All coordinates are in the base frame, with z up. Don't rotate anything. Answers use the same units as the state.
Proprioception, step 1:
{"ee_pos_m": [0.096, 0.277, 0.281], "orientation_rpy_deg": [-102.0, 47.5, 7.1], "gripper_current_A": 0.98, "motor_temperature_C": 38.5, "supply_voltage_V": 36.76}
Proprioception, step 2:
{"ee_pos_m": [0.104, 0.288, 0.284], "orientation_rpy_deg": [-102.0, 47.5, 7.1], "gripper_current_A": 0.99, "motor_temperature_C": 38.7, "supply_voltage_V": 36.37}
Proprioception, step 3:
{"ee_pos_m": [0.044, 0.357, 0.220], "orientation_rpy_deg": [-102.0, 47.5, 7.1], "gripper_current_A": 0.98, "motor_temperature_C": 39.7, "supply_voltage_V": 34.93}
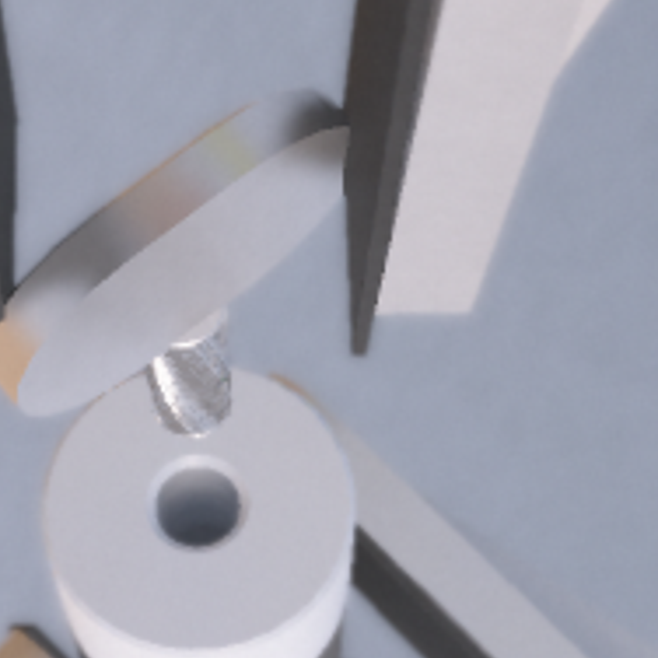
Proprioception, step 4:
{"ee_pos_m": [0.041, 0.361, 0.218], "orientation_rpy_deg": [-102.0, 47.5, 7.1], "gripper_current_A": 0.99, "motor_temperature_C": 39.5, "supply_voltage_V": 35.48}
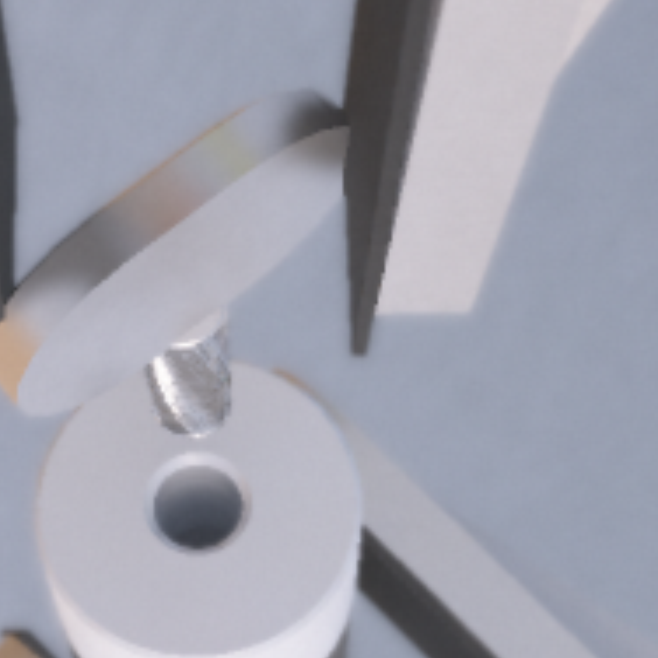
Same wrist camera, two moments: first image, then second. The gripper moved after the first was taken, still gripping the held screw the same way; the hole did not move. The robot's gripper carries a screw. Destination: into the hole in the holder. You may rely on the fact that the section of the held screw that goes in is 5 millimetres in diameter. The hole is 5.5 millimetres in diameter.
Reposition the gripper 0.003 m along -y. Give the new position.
[0.041, 0.358, 0.218]
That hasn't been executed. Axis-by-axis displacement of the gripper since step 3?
[-0.003, 0.004, -0.002]
